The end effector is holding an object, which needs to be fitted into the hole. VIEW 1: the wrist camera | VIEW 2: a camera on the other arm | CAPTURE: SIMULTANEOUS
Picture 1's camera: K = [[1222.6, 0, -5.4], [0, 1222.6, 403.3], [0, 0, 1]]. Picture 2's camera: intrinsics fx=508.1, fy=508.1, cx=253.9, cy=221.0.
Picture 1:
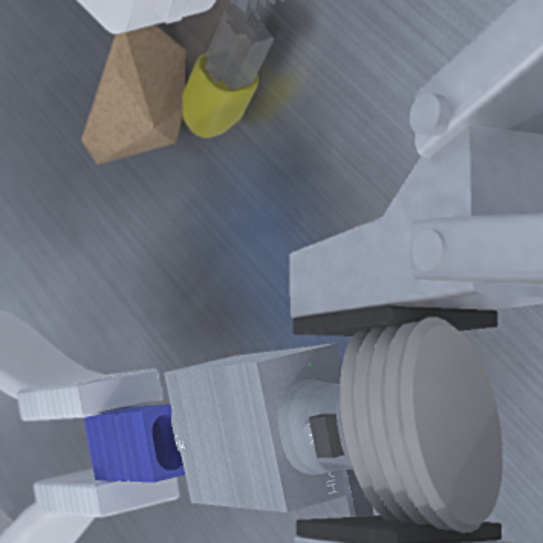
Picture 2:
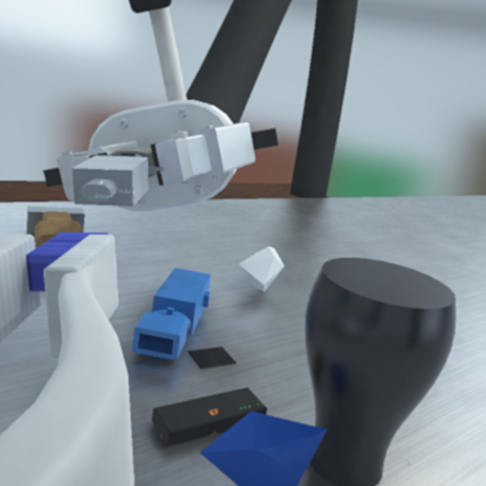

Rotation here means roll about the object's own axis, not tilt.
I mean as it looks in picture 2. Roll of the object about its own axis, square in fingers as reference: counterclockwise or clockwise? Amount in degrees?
clockwise, 12 degrees
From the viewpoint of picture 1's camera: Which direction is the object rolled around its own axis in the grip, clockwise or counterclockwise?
counterclockwise
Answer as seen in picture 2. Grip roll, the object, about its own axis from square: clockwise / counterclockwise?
clockwise
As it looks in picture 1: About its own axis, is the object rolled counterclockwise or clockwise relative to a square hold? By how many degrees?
counterclockwise, 12 degrees
